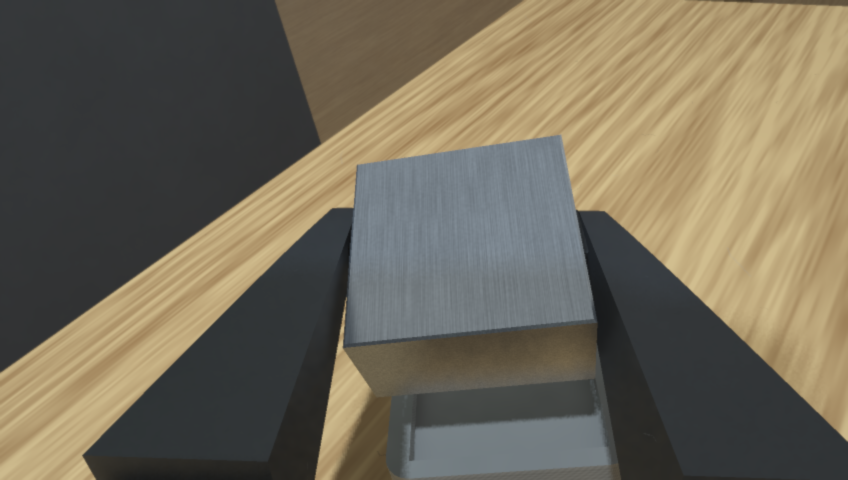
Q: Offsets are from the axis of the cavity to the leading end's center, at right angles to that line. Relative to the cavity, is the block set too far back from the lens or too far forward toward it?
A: Too far forward toward the lens, 1.3 mm.
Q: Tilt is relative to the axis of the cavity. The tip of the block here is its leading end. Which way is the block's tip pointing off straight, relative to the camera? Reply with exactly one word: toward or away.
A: away
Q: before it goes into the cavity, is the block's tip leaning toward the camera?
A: no
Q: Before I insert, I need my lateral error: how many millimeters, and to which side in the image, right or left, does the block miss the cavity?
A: 2.8 mm, left
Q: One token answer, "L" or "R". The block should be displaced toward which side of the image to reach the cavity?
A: R
